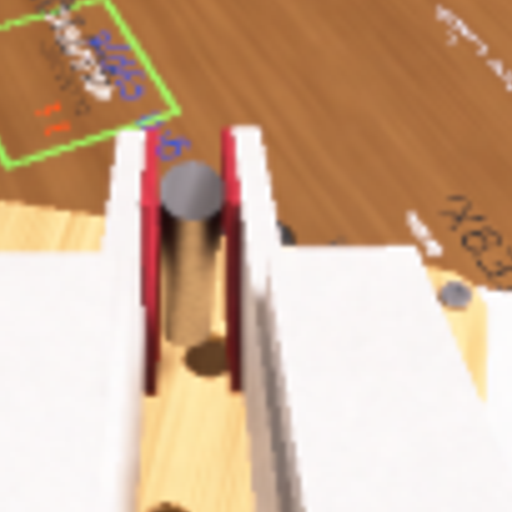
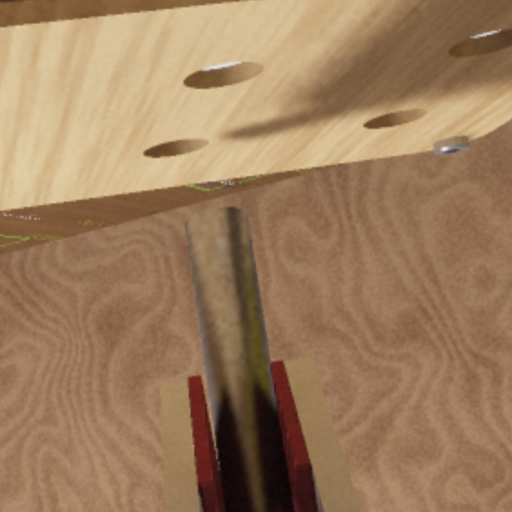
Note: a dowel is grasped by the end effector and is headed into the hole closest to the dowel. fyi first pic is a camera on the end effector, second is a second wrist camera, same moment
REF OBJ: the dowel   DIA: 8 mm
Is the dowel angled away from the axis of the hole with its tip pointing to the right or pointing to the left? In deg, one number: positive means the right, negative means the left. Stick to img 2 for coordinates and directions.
2

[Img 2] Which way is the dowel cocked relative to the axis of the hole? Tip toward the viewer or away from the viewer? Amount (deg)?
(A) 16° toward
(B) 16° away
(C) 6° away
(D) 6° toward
B

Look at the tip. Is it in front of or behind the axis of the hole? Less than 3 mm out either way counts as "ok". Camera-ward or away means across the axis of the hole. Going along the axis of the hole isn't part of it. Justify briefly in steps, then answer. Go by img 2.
Img 2: tip at (216, 221), hole at (175, 148)
Img 1: tip at (186, 321), hole at (209, 354)
Let g be the gap along the axis, d the offset away from img 2's camera, and s the offset to the right in img 2
s ≈ 3.4 mm
In img 2 it looks 9.6 mm out along the axis: 0.98 g + 0.22 d = 9.6
In img 1 it looks 4.7 mm out along the axis: 0.6 g + 0.8 d - 0.01 s = 4.7
Solving: g = 10.2 mm, d = -1.7 mm
Final answer: ok

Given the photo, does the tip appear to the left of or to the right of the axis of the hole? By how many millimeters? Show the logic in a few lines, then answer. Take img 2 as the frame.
Tip at (216, 221), hole at (175, 148)
Gap along the axis ≈ 10.2 mm
Pushed straight in, it lands at (202, 140)
Its miss has a component of 27.0 px to the right
Scale that way ≈ 8.01 px/mm
Offset = 27.0 / 8.01 = 3.4 mm
Final answer: Right, 3.4 mm
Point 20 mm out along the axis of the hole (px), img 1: (208, 268)
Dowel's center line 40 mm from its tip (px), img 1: (192, 194)
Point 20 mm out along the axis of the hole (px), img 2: (204, 305)
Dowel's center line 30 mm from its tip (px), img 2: (251, 452)
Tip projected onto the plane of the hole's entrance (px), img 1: (186, 364)
